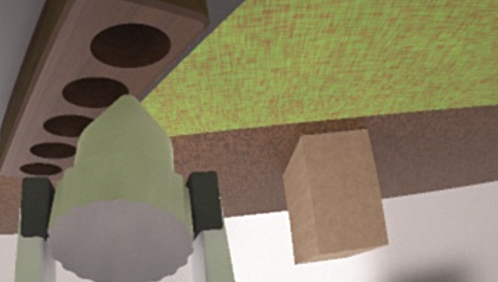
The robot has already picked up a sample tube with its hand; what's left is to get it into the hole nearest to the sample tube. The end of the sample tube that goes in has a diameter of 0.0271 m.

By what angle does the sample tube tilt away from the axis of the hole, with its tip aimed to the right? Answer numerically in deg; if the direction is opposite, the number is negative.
3
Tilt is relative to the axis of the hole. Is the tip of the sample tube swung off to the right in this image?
Yes.
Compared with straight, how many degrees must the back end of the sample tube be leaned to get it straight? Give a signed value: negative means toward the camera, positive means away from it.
+29°
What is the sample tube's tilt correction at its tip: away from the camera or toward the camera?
The tip needs 29° toward the camera.
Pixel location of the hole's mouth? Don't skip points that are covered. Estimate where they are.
(130, 47)
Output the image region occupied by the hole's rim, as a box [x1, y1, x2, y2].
[89, 23, 171, 68]
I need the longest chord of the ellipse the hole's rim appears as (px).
81
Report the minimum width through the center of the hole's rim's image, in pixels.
45
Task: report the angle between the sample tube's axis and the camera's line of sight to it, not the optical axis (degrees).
35
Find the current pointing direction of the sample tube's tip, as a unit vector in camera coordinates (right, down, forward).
[-0.03, -0.67, 0.74]
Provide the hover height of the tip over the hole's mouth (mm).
21.4
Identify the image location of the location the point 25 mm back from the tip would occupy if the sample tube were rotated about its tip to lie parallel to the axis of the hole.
(130, 176)
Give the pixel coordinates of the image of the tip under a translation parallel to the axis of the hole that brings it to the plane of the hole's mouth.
(126, 49)
